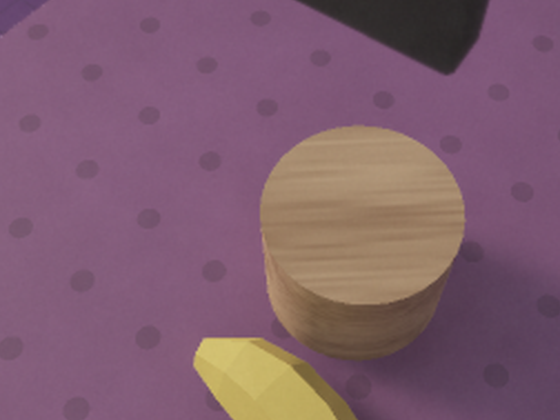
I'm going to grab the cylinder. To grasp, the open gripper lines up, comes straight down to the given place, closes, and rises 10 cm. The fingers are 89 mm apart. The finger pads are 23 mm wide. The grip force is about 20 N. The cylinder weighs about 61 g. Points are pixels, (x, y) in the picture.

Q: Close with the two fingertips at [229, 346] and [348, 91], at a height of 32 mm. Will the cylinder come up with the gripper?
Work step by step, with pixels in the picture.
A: Way in: clear.
The fingers overlap it by 12 mm from their tips.
Width at the pads: 51 mm
Once gripped, the pads press on it about 20° from head-on.
Weight: about 61 g
Center of mass: [357, 246], 19 mm horizontally from the middle of where it's gripped
The pads can hold that.
Answer: Yes.
